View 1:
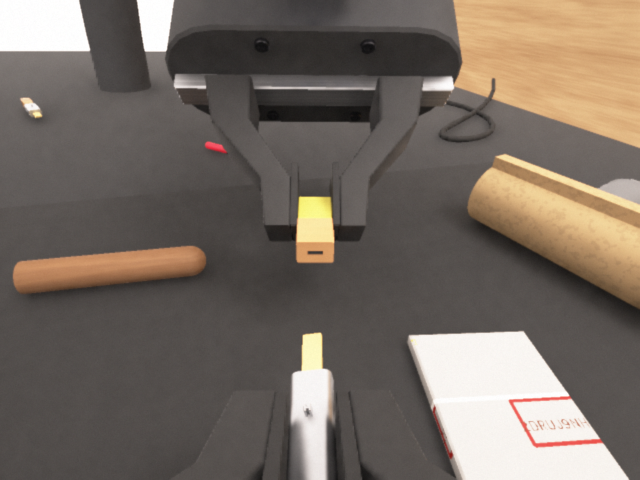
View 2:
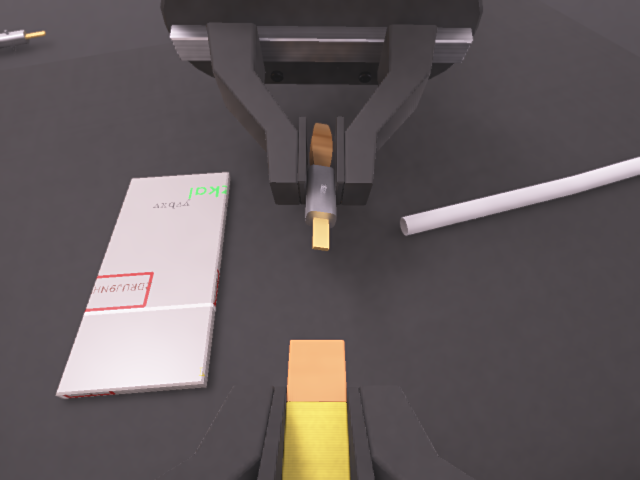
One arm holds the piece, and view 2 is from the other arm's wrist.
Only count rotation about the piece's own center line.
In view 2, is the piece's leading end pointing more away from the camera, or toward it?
toward
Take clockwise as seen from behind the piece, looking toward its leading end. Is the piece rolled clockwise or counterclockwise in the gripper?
counterclockwise
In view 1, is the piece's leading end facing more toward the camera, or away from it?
away
